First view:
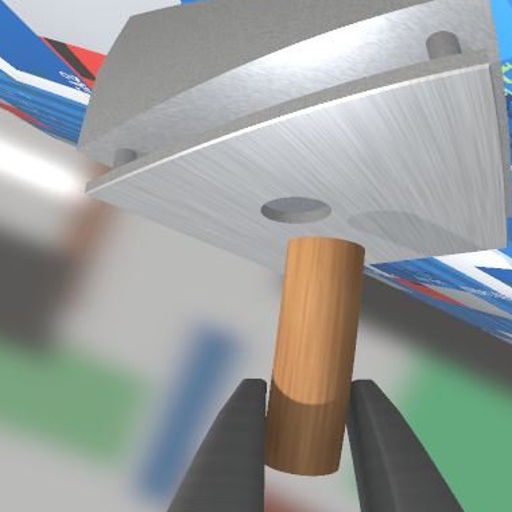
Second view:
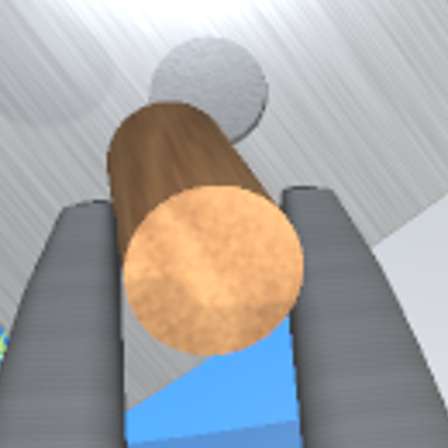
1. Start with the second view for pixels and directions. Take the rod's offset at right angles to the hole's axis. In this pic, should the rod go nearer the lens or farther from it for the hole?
Nearer
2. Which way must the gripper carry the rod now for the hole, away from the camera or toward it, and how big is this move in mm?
Toward the camera, 6.0 mm.
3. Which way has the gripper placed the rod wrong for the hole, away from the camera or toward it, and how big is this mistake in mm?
Away from the camera, 6.0 mm.
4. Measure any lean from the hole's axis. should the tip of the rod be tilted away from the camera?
no
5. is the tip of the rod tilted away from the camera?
yes
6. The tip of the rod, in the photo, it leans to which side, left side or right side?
left
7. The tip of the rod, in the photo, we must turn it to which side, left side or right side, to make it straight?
right
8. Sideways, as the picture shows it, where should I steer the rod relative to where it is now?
Further right
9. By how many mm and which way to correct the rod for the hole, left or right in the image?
5.7 mm right
